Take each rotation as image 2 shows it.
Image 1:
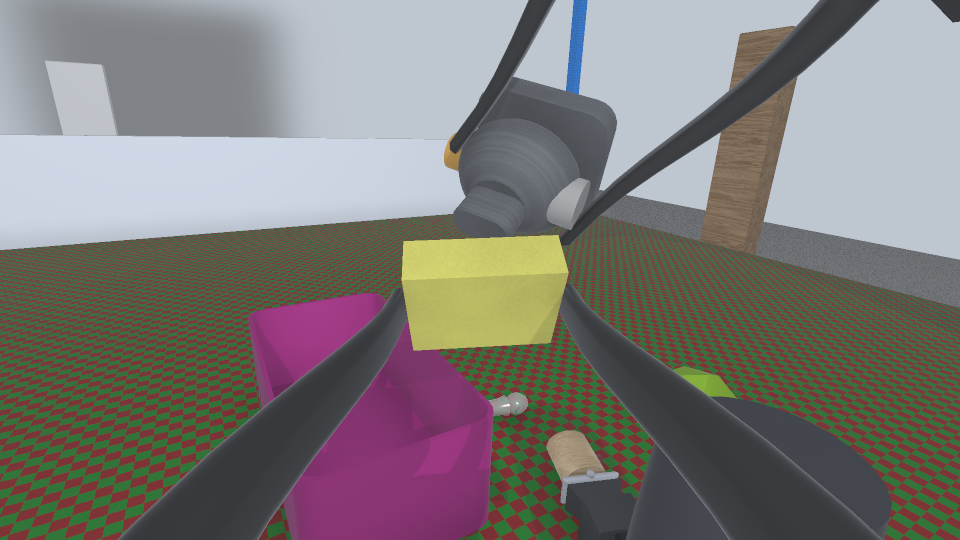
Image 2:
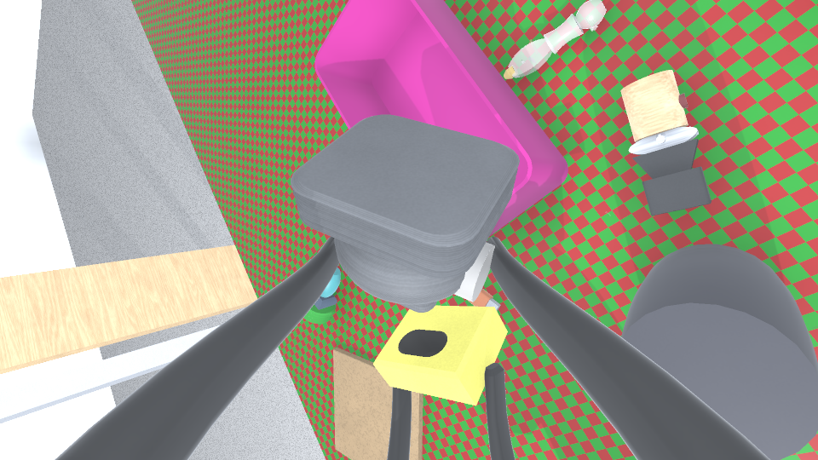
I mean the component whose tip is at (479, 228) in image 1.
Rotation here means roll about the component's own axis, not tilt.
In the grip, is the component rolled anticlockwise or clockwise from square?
Clockwise
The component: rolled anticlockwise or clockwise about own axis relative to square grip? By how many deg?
Clockwise, 28°
